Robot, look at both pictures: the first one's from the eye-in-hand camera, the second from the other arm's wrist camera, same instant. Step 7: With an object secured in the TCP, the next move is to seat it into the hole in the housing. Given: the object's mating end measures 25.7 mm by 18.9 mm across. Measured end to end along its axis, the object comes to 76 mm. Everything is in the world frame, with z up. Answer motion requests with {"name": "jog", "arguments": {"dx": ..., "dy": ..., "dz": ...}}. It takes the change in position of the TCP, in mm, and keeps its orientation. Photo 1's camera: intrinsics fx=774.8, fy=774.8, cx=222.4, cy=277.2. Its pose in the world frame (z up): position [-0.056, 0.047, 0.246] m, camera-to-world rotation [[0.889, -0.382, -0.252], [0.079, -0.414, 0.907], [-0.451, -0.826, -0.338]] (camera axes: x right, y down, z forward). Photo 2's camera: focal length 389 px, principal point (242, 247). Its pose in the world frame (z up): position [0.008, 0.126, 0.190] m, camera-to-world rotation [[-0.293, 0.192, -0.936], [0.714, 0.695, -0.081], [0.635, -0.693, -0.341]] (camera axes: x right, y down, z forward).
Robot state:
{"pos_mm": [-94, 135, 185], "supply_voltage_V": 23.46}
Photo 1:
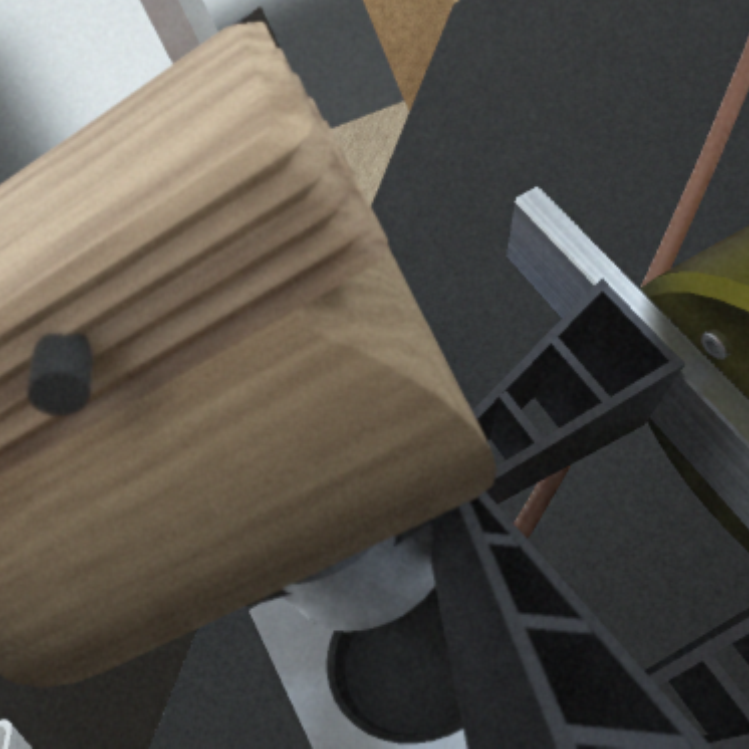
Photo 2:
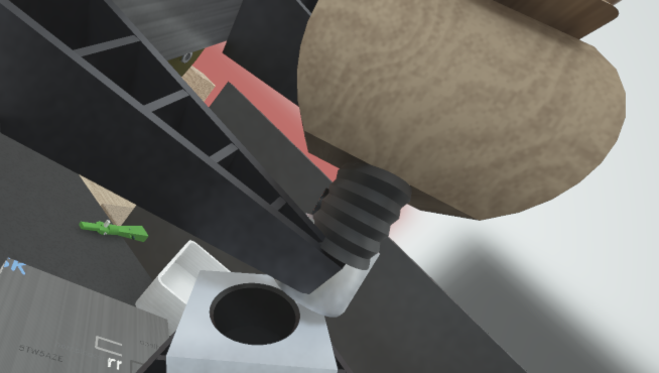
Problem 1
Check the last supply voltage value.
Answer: 23.46 V
